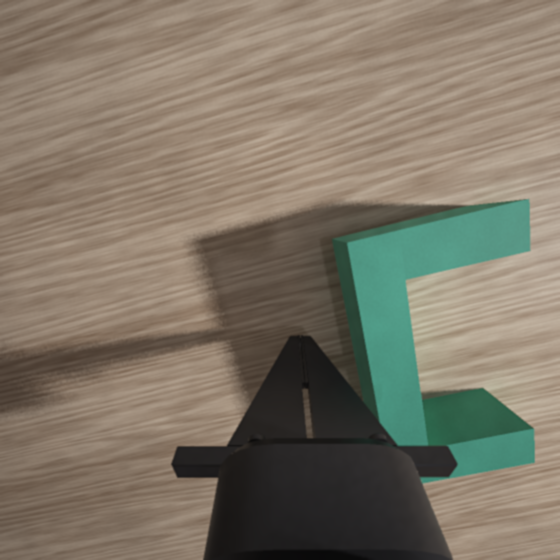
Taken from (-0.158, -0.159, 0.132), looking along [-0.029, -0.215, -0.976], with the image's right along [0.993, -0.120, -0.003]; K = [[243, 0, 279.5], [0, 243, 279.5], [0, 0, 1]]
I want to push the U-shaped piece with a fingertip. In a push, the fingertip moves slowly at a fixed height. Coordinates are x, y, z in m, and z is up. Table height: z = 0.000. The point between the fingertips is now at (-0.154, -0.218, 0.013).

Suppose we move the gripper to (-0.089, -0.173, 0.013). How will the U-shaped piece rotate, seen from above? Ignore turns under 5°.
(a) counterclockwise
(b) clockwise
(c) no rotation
b

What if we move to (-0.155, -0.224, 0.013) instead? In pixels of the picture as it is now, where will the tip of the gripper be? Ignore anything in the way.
(299, 348)
